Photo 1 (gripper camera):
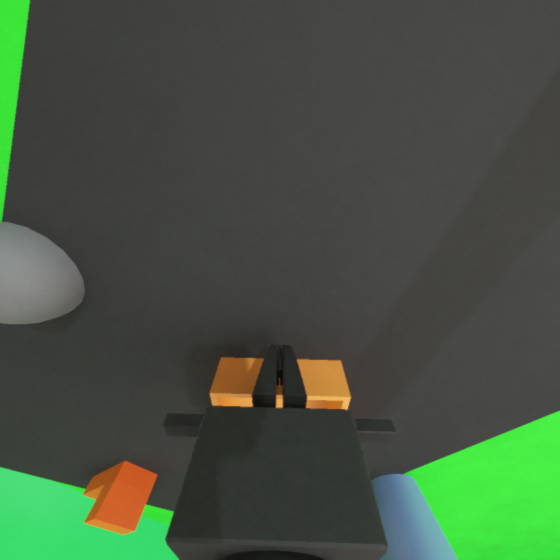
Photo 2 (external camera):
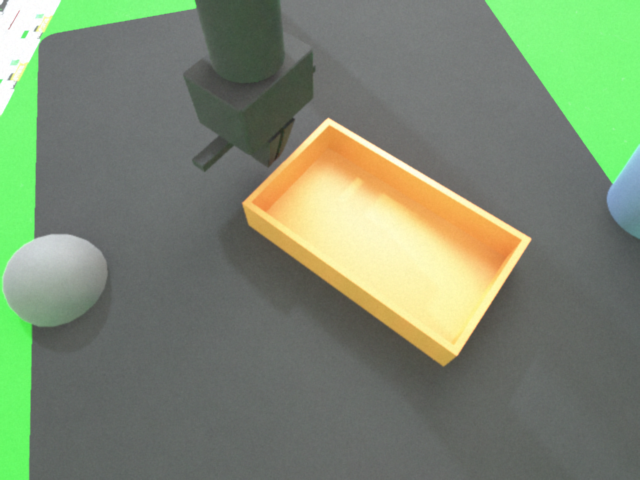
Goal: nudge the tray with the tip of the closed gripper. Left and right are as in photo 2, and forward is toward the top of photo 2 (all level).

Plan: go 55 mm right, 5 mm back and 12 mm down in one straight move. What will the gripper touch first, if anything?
The tray
